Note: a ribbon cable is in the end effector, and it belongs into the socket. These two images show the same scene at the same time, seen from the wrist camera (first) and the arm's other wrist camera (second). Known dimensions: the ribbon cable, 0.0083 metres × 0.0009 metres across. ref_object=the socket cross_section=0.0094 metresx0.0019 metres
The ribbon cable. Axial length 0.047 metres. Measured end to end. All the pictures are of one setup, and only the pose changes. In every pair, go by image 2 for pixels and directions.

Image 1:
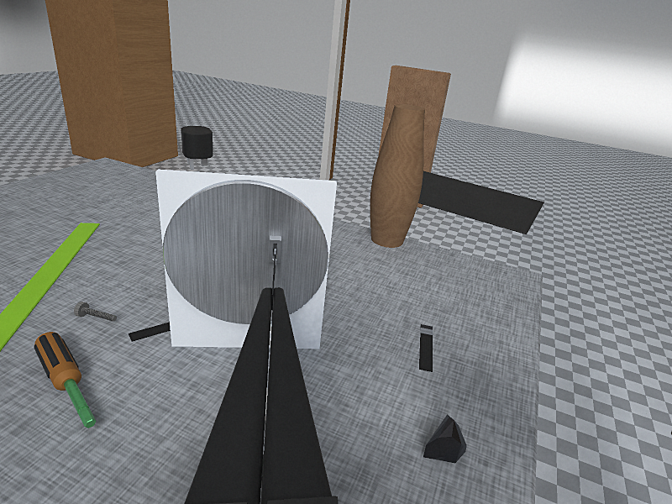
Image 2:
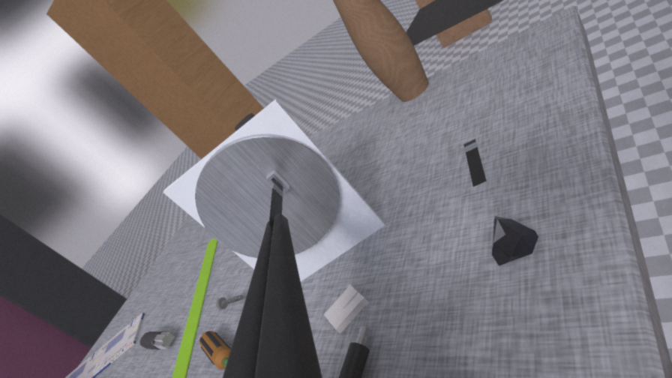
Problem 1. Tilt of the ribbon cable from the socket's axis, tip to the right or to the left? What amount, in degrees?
0.0°

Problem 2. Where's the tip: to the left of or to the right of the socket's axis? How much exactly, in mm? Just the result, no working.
right, 0.2 mm

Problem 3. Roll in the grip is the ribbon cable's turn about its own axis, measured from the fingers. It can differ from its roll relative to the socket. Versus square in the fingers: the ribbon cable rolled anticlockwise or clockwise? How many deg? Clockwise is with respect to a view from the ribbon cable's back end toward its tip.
clockwise, 2.6°

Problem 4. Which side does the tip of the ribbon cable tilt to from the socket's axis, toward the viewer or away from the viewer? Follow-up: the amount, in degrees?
0.0°

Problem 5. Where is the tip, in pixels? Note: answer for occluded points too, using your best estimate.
(278, 184)

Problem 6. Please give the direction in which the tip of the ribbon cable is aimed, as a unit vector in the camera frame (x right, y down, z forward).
[-0.09, -0.47, 0.88]

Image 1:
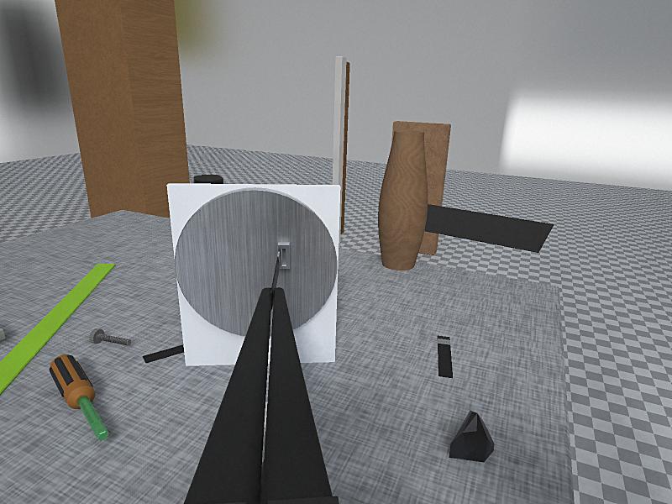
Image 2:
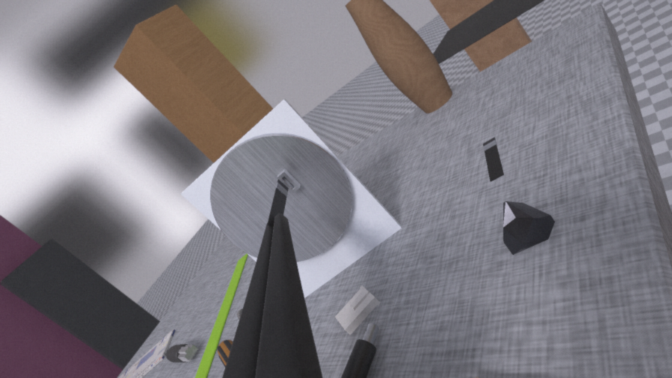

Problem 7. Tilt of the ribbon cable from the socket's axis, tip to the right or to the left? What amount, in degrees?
left, 2.8°

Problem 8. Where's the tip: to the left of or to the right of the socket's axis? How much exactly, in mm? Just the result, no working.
left, 2.7 mm

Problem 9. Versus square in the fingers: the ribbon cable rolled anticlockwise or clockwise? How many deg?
anticlockwise, 0.8°

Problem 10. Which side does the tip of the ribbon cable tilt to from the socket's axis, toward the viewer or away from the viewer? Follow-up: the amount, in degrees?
toward, 4.9°

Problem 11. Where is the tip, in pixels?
(283, 184)

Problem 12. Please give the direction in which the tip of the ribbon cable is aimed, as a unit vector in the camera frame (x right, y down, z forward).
[-0.01, -0.47, 0.88]

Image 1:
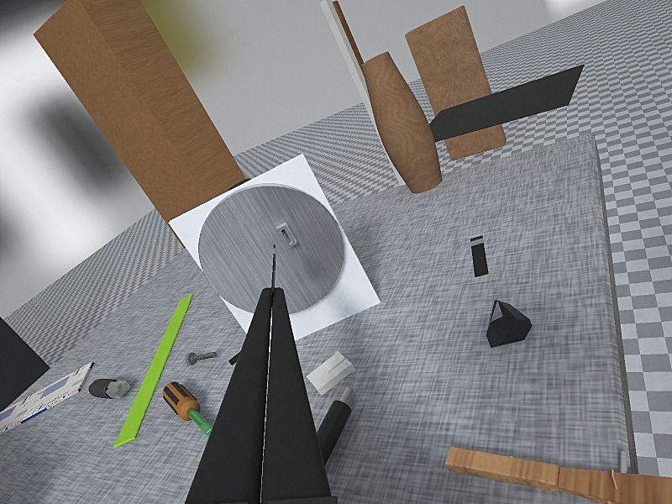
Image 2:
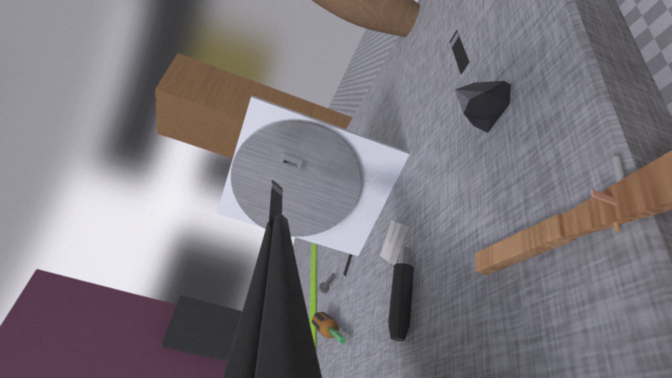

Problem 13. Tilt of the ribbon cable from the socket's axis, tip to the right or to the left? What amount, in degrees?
left, 4.7°

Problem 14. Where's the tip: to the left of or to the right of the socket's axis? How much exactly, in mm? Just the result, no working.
left, 5.6 mm

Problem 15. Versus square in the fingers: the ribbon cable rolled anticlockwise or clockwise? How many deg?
anticlockwise, 1.9°

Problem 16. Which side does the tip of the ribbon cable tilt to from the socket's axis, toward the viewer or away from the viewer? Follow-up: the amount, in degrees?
toward, 0.7°

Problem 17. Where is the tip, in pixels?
(277, 184)

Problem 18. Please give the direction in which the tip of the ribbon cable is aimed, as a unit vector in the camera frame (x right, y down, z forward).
[-0.10, -0.48, 0.87]

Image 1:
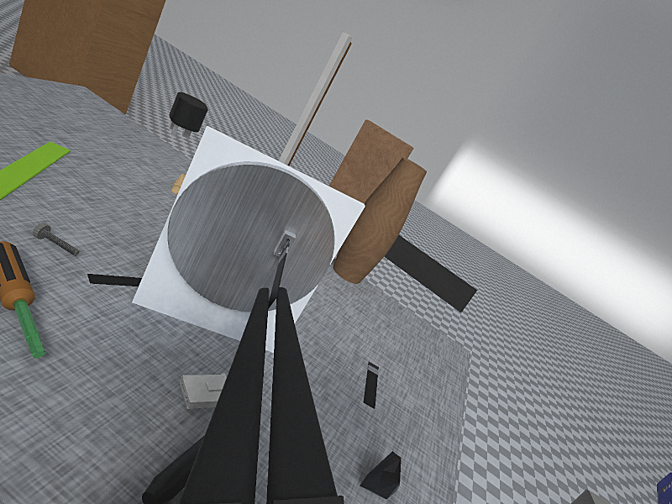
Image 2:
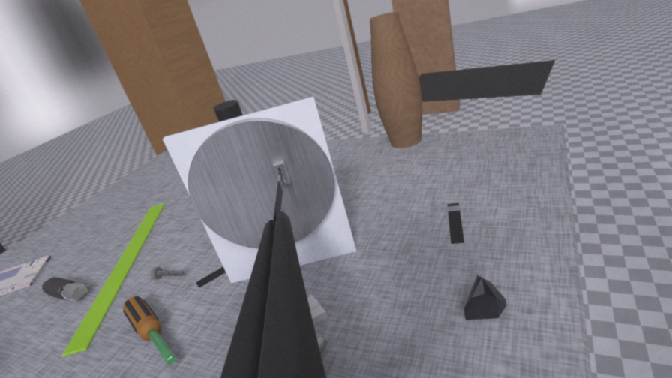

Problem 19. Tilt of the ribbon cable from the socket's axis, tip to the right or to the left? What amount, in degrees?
right, 1.1°

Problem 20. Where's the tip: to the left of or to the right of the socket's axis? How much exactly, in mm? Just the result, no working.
right, 0.2 mm

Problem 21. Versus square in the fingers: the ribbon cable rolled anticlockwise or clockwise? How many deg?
clockwise, 30.0°

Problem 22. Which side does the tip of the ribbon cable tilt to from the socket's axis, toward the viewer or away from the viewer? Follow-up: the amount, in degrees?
toward, 9.3°

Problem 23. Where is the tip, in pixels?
(281, 177)

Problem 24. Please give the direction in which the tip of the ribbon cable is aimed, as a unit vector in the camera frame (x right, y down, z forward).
[-0.04, -0.58, 0.81]

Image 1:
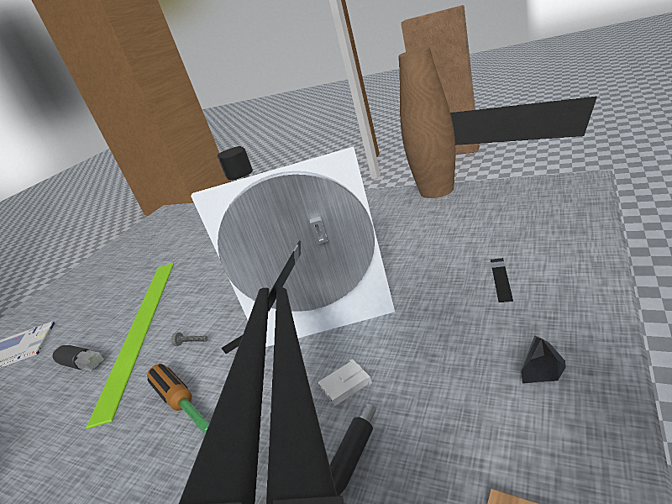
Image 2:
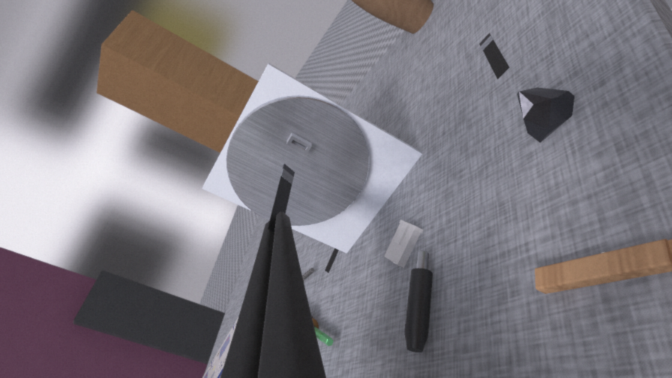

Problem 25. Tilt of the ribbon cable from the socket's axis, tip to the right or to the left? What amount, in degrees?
right, 9.1°

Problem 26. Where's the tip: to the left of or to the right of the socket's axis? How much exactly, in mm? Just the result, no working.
left, 5.9 mm

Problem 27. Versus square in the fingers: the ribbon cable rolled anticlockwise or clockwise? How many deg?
anticlockwise, 1.1°

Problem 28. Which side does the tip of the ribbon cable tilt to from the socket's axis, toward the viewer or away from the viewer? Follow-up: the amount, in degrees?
toward, 17.5°

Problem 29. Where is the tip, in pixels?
(289, 168)

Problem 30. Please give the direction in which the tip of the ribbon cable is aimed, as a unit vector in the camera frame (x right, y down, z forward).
[0.08, -0.71, 0.70]

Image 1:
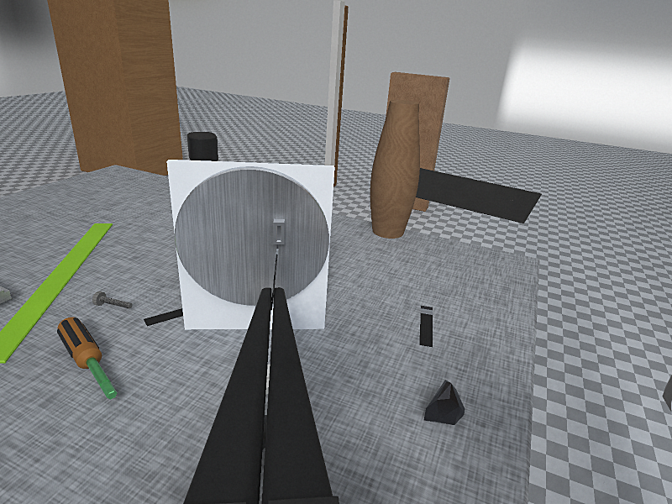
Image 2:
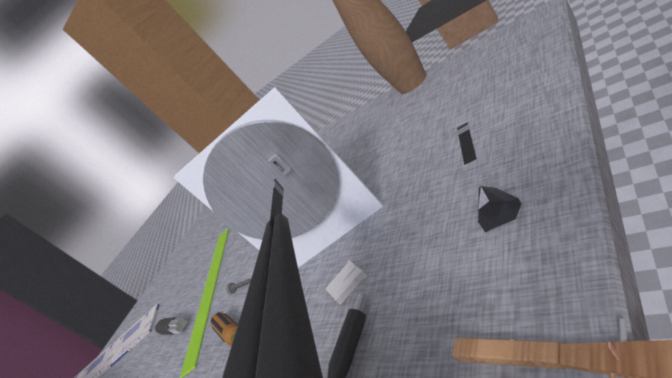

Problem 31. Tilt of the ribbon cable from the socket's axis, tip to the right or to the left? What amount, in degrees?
left, 0.4°

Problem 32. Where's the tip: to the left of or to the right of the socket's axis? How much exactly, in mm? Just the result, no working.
right, 0.9 mm

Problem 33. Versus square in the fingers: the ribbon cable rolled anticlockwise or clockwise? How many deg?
clockwise, 7.8°

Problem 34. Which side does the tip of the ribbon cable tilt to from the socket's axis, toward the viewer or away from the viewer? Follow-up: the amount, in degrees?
toward, 1.7°

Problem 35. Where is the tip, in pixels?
(278, 183)

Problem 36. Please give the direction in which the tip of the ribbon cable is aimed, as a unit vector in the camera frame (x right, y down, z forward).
[-0.08, -0.48, 0.87]
